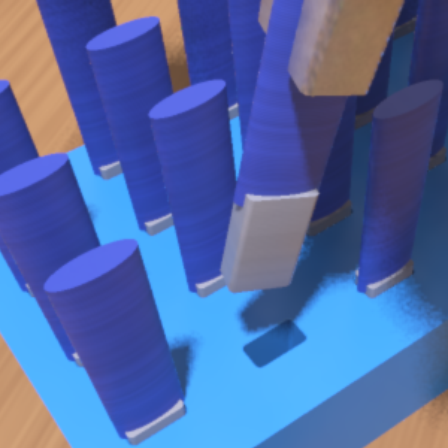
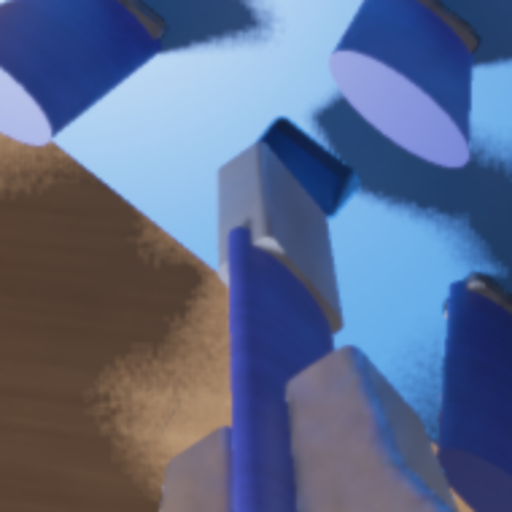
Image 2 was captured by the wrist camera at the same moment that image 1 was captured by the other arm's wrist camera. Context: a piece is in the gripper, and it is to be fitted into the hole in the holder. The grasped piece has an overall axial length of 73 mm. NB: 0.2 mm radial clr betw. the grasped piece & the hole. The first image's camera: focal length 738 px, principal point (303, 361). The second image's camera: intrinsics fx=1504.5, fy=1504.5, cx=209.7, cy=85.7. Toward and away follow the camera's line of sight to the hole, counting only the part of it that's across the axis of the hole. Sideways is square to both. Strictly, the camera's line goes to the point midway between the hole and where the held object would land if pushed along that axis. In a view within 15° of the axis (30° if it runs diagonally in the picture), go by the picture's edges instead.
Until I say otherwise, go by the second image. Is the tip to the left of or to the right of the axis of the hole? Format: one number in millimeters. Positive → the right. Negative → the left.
-2.1

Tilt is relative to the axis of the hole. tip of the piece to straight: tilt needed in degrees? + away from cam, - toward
+6°

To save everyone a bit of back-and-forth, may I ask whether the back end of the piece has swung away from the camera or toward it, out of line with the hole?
Away

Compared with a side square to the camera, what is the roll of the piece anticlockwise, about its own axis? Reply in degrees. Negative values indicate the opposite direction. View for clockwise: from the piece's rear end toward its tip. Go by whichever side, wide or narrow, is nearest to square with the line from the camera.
33

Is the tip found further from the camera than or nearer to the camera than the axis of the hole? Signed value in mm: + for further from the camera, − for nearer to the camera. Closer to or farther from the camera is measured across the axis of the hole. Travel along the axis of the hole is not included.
-2.1

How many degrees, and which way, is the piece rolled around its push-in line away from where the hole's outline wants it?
16° clockwise.

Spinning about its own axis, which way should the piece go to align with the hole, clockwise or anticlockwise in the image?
It should go anticlockwise.

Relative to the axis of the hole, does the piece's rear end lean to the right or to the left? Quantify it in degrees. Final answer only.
right, 14°
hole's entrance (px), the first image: (274, 342)
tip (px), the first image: (255, 277)
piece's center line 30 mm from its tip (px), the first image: (286, 158)
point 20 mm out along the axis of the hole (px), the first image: (270, 290)
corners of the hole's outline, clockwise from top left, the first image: (240, 346), (289, 317), (308, 337), (258, 368)
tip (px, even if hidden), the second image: (272, 194)
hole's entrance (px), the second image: (305, 167)
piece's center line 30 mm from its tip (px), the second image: (284, 329)
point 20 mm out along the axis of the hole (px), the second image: (285, 208)
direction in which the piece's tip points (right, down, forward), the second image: [0.00, -0.37, 0.93]
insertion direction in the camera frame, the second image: [0.18, -0.19, 0.97]
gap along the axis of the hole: 24.4 mm
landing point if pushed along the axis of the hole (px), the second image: (297, 146)
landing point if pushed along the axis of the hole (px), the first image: (261, 342)
